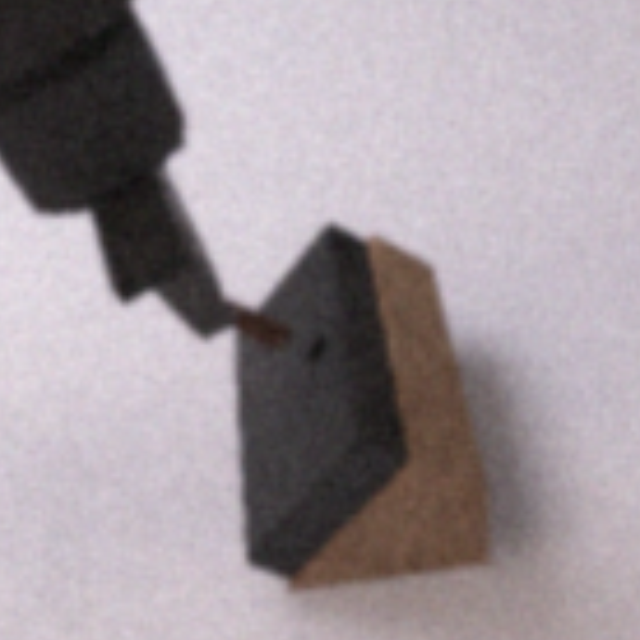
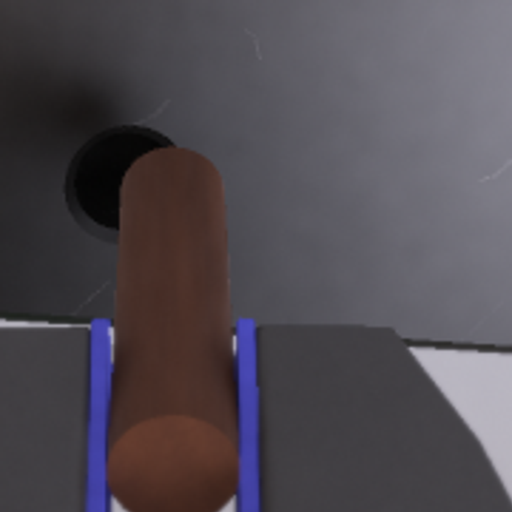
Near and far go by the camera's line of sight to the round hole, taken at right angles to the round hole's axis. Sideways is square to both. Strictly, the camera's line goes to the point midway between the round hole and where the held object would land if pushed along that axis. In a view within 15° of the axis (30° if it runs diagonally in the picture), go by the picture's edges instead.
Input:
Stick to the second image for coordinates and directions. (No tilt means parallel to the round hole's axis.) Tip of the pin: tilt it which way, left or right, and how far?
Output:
10.4° to the left
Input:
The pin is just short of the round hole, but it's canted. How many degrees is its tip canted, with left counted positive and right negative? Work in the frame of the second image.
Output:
-10.4°
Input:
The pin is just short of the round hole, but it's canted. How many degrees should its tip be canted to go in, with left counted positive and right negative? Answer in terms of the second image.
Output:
+10.4°
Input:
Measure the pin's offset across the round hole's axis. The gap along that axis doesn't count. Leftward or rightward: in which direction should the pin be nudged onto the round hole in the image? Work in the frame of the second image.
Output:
Leftward
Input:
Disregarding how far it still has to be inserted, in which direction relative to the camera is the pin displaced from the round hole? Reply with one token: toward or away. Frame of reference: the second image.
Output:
toward
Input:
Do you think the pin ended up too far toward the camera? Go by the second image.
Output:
Yes
